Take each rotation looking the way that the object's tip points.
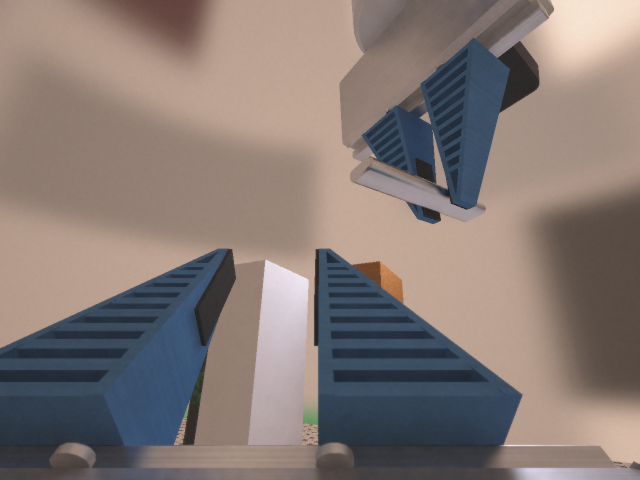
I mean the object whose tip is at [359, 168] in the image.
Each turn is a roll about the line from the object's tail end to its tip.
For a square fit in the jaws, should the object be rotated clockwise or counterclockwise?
counterclockwise
